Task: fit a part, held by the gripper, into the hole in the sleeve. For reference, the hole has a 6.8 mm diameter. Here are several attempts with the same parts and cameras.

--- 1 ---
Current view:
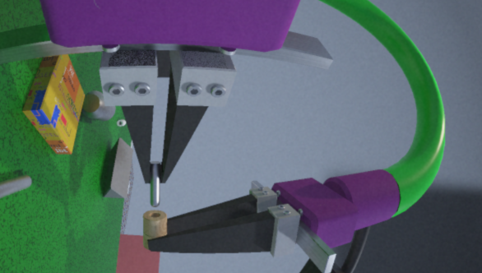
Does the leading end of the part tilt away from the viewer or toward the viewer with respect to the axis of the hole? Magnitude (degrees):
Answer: 0 degrees

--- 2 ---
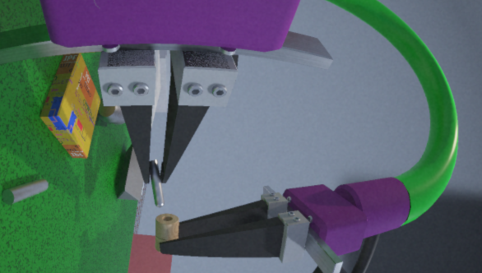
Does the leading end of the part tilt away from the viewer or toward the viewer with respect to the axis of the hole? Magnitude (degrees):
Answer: 15 degrees toward
